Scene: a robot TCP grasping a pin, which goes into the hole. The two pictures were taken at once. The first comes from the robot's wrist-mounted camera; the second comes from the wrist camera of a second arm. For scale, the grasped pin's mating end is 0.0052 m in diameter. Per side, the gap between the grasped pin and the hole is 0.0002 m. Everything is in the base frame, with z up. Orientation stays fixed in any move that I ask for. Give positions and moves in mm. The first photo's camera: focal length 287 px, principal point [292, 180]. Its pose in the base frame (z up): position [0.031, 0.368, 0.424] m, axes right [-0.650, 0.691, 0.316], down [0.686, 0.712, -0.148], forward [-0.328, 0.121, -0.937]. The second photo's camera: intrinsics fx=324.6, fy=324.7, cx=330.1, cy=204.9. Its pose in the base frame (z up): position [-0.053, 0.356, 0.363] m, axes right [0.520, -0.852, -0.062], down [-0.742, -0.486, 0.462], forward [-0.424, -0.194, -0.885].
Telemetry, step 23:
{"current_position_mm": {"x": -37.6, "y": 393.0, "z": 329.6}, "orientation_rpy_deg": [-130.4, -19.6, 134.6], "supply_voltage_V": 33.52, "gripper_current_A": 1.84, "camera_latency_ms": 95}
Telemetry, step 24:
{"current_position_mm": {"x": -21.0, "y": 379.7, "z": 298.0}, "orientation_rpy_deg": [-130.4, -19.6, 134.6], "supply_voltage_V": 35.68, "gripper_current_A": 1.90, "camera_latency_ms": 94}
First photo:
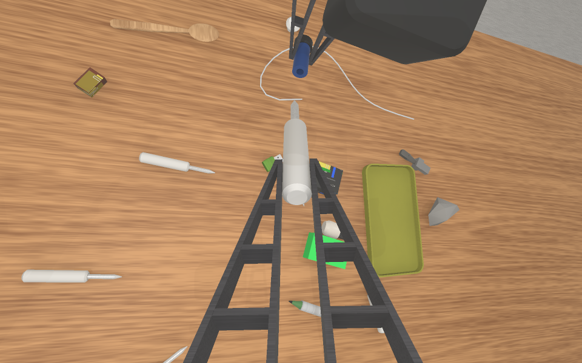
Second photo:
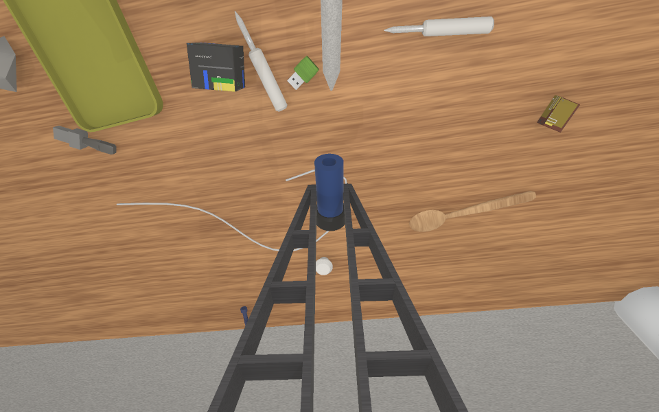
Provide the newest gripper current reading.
1.90 A
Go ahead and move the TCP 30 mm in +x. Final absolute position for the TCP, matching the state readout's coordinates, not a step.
{"x": 9.0, "y": 379.7, "z": 298.0}
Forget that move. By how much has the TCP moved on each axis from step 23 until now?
{"x": 16.6, "y": -13.3, "z": -31.6}
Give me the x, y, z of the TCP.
{"x": -21.0, "y": 379.7, "z": 298.0}
